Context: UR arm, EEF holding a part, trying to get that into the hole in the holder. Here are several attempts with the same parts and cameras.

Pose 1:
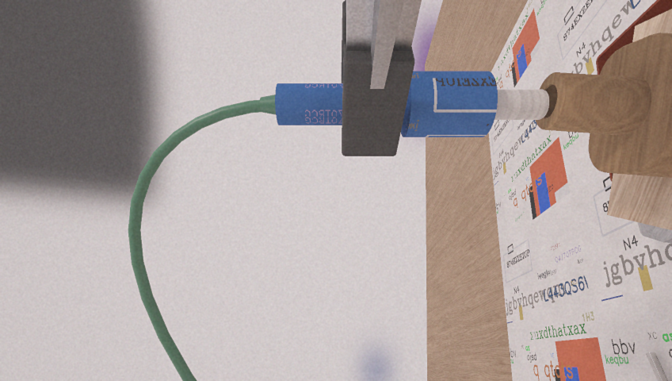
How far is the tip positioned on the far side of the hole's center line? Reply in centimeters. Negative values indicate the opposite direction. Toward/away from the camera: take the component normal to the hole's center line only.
-0.2
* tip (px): (541, 104)
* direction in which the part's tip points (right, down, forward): [1.00, 0.00, 0.00]

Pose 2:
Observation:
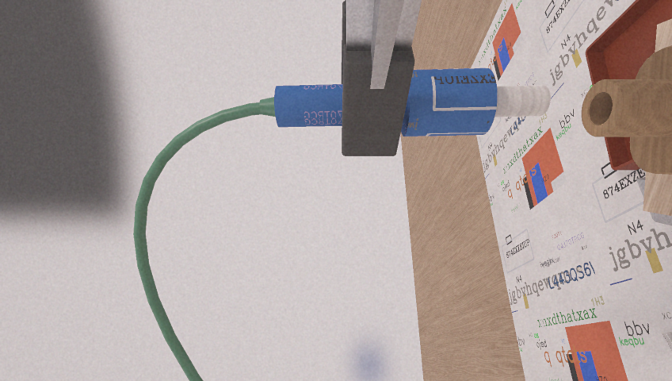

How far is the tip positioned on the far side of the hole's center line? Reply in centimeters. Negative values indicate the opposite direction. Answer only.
-0.2
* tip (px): (542, 100)
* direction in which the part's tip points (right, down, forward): [1.00, -0.02, -0.02]

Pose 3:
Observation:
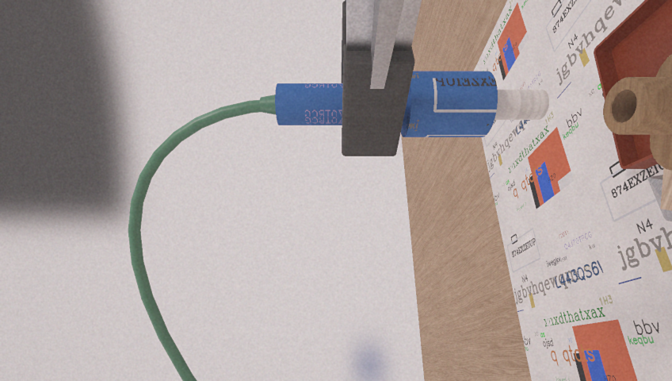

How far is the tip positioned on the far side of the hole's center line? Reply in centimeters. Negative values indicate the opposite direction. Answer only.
-0.2
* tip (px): (541, 104)
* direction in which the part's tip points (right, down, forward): [1.00, 0.00, 0.00]

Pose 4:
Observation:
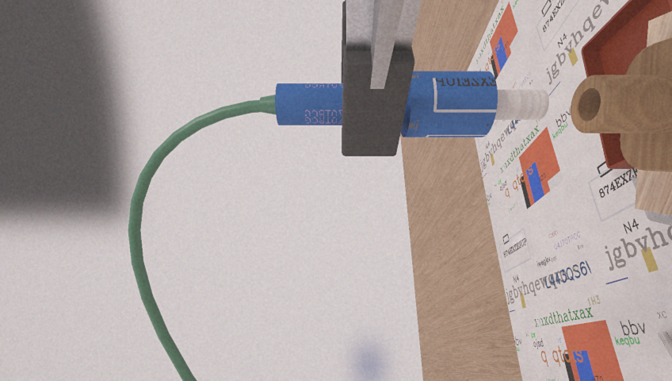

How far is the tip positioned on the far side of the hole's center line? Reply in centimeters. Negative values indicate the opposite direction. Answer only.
0.0
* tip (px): (541, 104)
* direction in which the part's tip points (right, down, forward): [1.00, 0.00, 0.00]

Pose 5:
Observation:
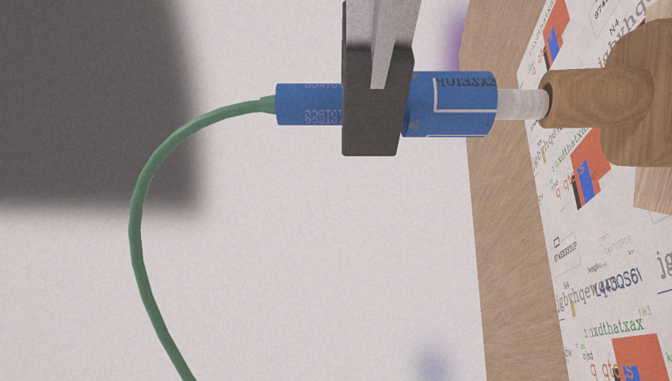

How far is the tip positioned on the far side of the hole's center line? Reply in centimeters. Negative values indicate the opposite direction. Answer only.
0.0
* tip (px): (541, 104)
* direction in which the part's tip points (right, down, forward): [1.00, 0.00, 0.00]

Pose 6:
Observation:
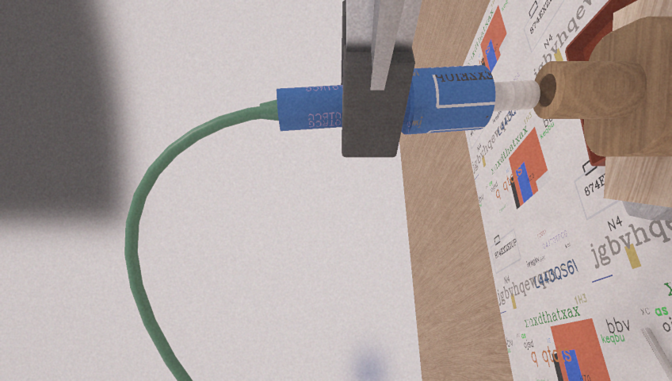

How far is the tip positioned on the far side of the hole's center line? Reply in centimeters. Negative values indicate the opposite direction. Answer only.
+0.3
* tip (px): (531, 94)
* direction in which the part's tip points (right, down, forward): [0.99, -0.08, 0.10]
